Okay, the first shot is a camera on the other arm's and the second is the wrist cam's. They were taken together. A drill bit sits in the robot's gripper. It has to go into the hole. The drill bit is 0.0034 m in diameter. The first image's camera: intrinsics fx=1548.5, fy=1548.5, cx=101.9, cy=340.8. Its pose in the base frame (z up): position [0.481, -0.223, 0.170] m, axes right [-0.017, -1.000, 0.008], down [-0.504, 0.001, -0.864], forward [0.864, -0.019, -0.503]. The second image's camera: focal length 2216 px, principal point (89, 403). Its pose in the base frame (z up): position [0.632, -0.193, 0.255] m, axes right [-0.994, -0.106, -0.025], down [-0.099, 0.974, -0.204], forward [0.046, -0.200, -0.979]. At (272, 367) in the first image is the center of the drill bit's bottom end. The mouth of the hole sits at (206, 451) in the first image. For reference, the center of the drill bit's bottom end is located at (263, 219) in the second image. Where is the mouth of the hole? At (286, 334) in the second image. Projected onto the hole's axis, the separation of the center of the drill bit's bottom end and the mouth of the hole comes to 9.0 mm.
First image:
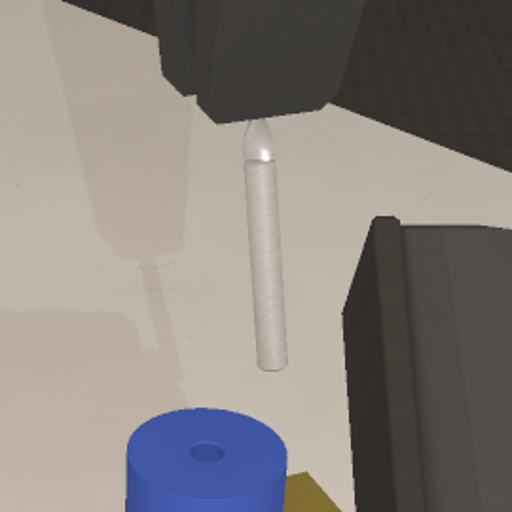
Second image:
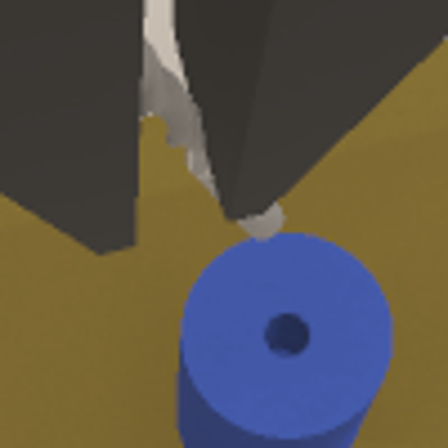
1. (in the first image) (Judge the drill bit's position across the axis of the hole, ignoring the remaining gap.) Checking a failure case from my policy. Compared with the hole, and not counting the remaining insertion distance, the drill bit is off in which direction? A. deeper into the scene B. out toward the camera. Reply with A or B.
A
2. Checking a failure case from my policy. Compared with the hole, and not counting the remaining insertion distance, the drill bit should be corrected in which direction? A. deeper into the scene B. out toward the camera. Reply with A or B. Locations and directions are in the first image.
B
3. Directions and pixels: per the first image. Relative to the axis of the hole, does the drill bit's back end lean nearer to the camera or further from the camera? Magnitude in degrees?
Further, 12°
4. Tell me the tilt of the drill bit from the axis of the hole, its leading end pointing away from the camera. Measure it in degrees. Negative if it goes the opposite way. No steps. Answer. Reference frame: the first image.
-12
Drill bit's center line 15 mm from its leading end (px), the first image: (264, 236)
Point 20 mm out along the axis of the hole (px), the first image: (215, 293)
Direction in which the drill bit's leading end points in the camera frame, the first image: [0.10, 0.95, 0.31]
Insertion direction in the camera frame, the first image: [-0.01, 0.86, 0.50]
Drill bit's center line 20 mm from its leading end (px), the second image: (216, 164)
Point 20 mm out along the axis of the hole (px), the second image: (303, 272)
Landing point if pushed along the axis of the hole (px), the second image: (258, 249)
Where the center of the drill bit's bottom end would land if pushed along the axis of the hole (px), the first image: (267, 435)
